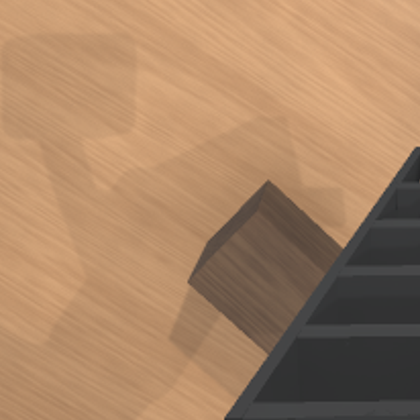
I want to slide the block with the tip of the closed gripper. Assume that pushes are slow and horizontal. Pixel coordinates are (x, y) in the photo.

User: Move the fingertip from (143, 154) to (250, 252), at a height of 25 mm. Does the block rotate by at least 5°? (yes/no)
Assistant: no
